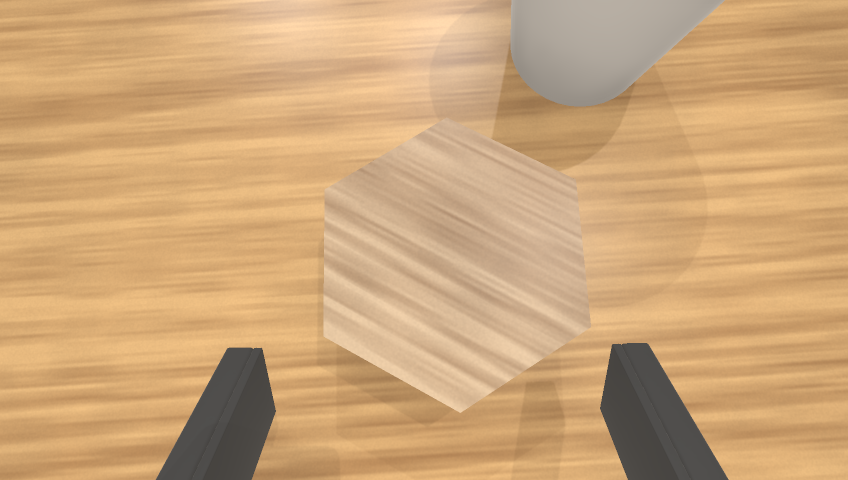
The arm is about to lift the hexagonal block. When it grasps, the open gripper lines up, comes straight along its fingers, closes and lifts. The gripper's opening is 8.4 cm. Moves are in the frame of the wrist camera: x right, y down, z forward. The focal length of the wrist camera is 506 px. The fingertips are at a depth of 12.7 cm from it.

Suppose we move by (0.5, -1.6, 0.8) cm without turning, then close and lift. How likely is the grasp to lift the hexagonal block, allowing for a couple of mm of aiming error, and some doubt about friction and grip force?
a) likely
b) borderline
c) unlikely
b

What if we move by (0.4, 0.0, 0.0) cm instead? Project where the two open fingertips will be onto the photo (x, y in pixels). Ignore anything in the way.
(284, 380) and (620, 377)

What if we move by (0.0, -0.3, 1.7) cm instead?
(287, 355) and (584, 351)
